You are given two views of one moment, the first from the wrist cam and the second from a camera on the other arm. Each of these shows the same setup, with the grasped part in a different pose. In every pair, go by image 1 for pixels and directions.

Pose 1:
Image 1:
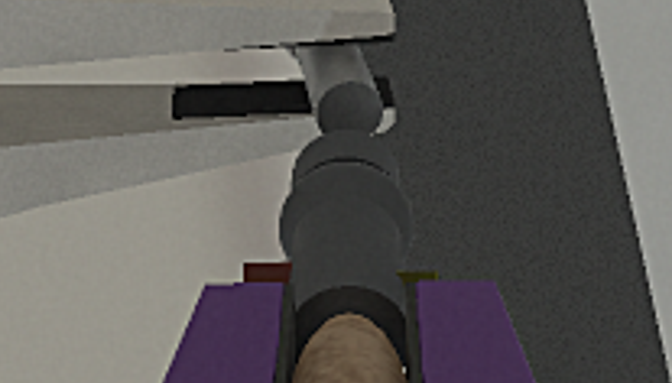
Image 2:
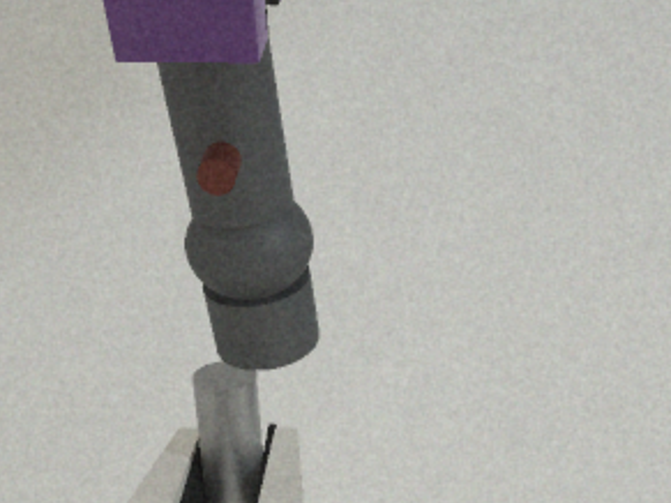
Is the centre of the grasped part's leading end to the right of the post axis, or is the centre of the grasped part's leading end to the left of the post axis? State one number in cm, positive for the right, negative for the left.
-0.4

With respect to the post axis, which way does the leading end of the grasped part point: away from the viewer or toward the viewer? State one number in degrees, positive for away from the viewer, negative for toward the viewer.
7

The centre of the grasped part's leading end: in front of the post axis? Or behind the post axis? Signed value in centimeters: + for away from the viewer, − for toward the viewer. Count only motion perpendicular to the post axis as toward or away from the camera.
0.7
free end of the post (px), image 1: [349, 113]
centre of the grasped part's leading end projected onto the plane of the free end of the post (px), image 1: [339, 159]
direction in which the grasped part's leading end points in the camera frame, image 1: [-0.02, -0.32, 0.95]

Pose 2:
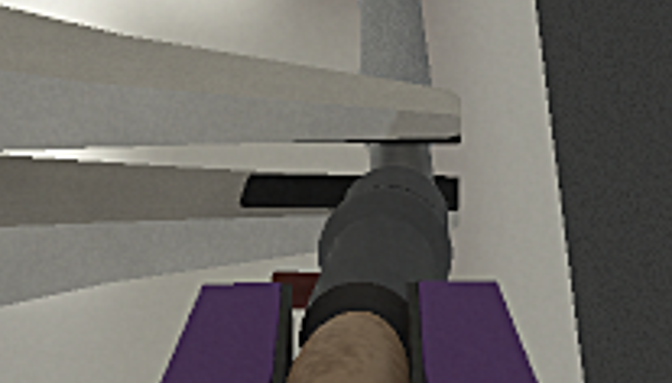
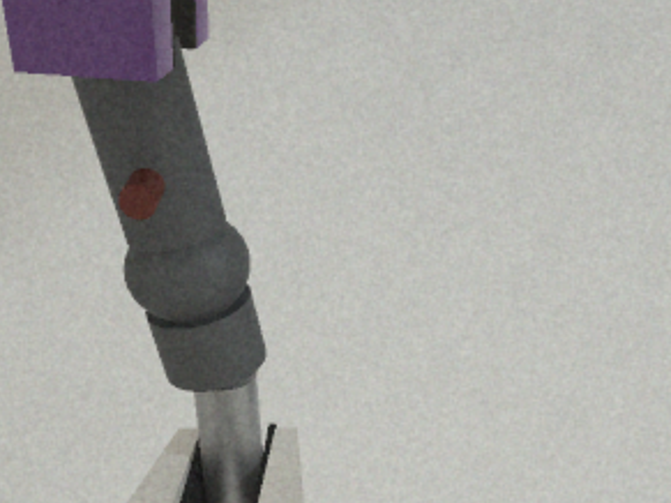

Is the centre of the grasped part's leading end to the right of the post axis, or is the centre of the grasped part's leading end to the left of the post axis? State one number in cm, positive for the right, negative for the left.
-0.1

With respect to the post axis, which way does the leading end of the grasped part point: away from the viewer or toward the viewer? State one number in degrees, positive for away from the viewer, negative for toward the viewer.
9

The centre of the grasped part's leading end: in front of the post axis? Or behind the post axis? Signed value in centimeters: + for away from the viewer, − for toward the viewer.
-0.1
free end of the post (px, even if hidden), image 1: [403, 213]
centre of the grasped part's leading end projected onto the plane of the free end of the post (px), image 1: [394, 209]
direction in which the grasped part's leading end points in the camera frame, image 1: [0.10, -0.20, 0.98]

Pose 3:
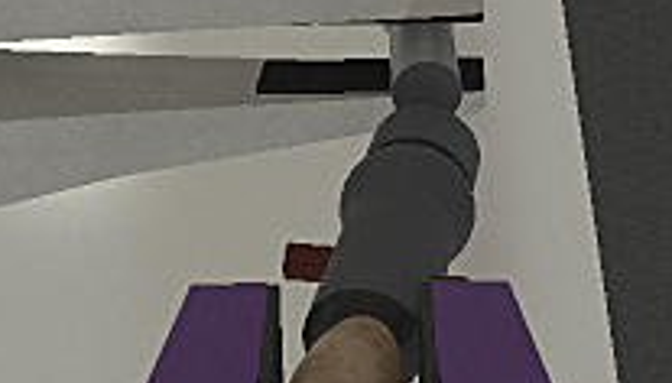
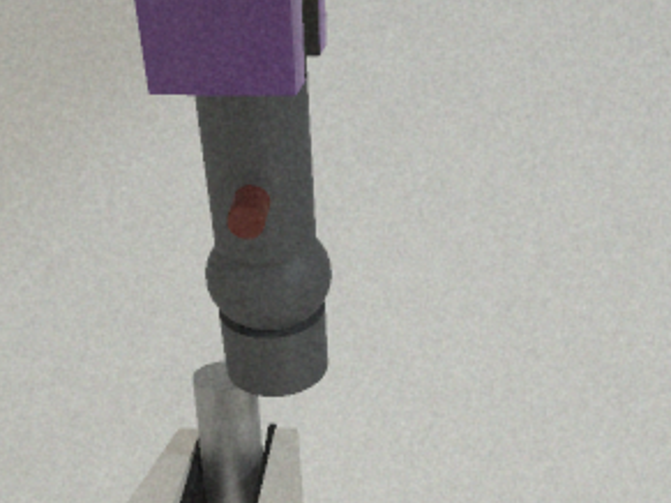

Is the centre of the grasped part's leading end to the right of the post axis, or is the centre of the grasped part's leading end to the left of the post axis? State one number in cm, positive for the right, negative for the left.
-0.1

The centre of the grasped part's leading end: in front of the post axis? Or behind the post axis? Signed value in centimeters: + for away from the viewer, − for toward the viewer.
0.9
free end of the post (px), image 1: [427, 93]
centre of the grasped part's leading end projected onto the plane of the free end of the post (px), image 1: [425, 147]
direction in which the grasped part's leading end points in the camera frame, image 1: [0.18, -0.40, 0.90]

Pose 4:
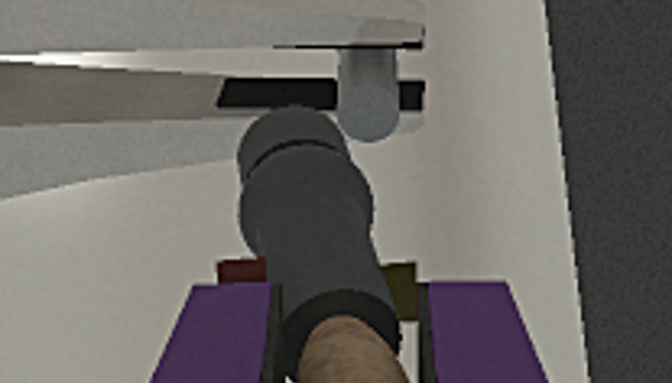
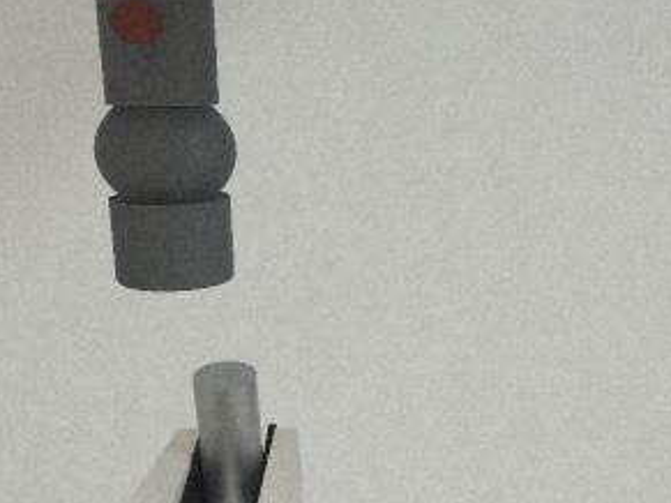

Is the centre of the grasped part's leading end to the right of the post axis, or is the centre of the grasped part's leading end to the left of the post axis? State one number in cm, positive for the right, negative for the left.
-1.1

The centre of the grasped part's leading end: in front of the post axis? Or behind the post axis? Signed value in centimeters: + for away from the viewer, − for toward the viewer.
-0.2
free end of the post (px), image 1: [368, 113]
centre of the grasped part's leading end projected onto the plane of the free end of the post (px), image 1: [298, 96]
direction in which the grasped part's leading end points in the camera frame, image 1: [-0.16, -0.40, 0.90]
